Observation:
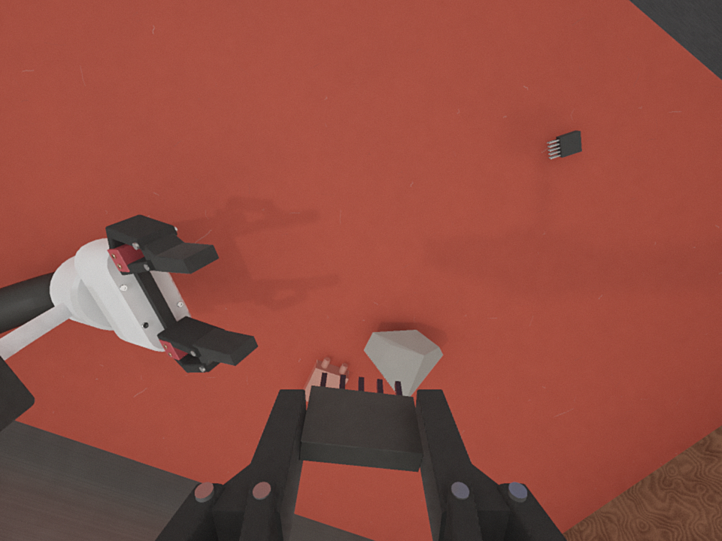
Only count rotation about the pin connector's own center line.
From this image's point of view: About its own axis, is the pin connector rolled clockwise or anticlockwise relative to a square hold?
Clockwise
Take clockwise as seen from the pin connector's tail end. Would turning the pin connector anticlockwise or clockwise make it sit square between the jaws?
Anticlockwise
